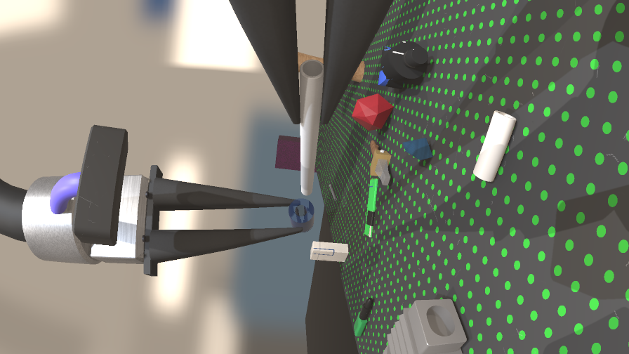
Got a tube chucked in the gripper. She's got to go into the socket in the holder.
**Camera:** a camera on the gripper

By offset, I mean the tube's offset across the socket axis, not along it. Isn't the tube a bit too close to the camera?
No
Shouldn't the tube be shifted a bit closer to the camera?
Yes
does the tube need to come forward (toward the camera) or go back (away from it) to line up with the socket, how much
forward, 14.1 mm
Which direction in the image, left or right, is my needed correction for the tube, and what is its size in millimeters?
Left, 5.0 mm
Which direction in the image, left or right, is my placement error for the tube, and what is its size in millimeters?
Right, 5.0 mm
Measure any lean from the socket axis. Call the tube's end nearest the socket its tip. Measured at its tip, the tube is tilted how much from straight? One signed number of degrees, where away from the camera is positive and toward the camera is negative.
+4°
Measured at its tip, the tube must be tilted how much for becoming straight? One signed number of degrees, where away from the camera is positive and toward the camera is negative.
-4°
